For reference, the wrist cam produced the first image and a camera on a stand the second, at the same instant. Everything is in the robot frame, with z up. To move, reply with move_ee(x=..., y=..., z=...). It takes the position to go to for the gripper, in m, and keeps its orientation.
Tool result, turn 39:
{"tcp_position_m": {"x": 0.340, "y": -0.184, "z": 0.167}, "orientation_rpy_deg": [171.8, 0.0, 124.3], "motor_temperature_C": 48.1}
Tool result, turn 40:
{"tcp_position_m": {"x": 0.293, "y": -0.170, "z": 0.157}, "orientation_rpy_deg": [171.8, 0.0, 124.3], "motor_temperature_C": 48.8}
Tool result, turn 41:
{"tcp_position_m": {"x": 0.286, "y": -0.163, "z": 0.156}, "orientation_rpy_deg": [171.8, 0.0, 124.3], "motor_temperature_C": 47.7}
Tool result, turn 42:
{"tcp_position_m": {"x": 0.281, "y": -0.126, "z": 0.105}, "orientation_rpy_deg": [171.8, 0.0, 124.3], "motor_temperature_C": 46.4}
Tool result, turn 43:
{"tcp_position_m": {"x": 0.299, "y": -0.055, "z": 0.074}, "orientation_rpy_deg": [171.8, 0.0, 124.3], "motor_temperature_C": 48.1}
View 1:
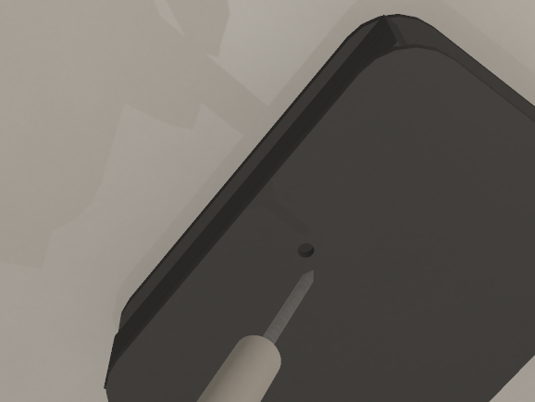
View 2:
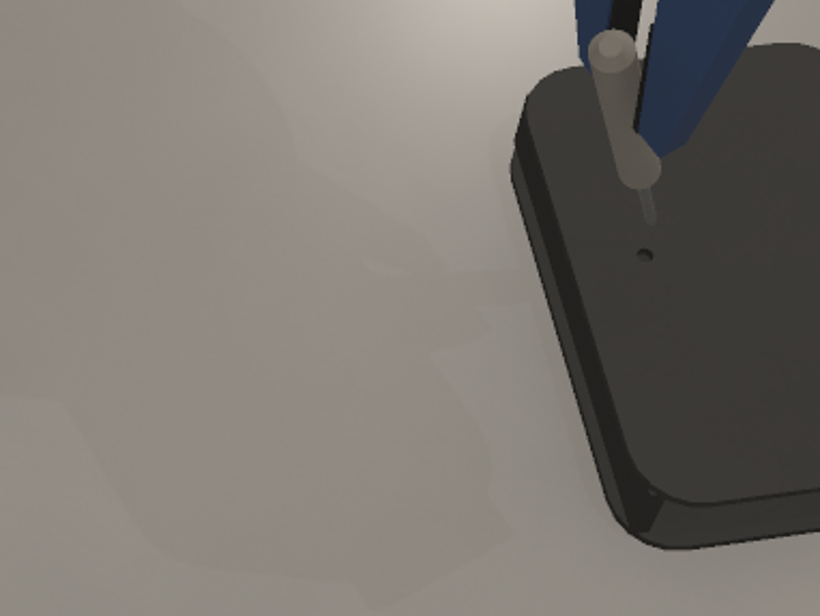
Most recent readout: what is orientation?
[171.8, 0.0, 124.3]

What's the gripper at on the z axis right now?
0.074 m

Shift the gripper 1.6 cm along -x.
move_ee(x=0.283, y=-0.055, z=0.074)

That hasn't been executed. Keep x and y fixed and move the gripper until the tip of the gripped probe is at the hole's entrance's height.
move_ee(x=0.299, y=-0.055, z=0.066)

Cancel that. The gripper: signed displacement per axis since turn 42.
{"x": 0.018, "y": 0.071, "z": -0.031}
